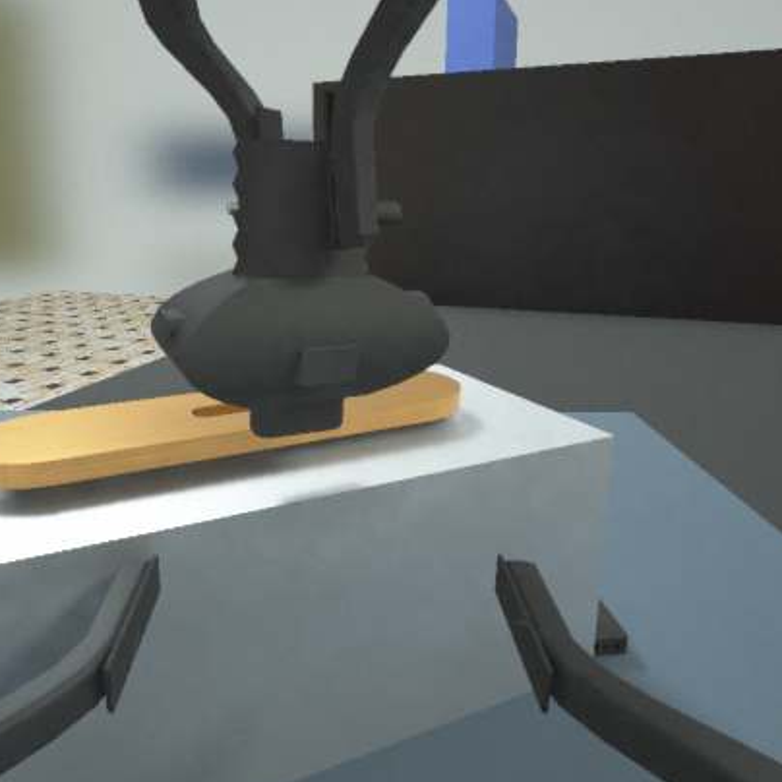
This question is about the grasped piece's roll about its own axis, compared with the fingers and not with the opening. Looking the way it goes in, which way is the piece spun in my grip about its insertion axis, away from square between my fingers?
Clockwise
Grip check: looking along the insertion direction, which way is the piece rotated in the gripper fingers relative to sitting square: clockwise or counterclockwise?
Clockwise
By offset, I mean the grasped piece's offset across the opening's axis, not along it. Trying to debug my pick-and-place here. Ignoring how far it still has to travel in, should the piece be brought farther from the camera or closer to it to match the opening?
Farther
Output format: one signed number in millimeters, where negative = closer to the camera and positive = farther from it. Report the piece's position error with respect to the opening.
-20
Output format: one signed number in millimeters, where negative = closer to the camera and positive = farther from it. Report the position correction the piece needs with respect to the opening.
20
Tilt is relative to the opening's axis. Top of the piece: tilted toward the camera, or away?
Toward
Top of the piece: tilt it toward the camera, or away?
Away
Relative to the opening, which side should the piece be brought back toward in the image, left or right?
Left
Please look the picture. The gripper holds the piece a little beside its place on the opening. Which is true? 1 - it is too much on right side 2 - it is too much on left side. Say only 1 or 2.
1
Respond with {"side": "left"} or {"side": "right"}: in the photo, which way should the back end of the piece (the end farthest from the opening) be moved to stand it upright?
{"side": "left"}
